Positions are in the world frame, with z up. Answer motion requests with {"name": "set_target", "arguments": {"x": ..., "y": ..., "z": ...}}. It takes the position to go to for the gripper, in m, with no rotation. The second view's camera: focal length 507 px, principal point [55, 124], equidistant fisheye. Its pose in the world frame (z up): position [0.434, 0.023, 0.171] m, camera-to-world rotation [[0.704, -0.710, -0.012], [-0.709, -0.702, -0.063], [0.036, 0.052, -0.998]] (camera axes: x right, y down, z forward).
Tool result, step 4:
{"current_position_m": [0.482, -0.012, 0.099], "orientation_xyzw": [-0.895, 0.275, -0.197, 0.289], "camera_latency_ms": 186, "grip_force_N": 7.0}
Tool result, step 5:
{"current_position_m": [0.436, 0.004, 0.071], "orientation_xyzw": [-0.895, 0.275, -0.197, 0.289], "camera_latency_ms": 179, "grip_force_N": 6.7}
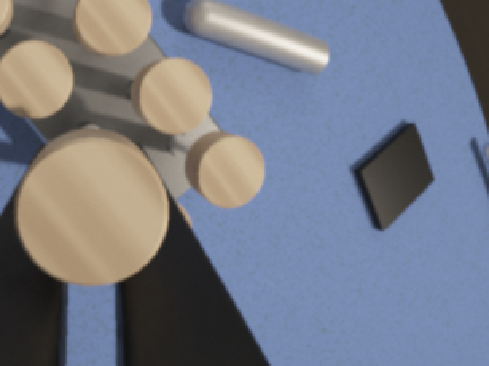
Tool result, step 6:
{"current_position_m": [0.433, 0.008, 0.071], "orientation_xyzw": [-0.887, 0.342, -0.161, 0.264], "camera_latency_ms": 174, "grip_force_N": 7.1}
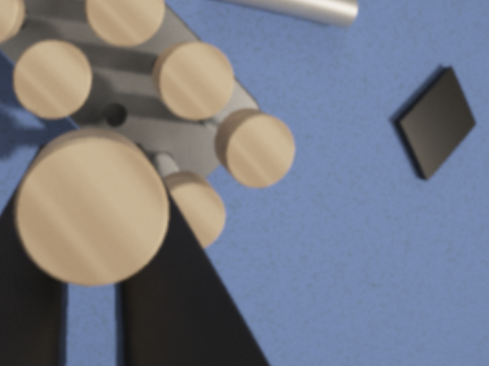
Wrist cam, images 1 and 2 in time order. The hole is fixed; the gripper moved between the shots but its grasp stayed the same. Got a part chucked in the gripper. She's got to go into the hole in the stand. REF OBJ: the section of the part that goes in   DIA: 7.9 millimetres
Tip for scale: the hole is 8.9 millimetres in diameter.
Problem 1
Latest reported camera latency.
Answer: 174 ms

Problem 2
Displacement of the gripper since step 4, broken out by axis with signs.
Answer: [-0.049, 0.020, -0.028]
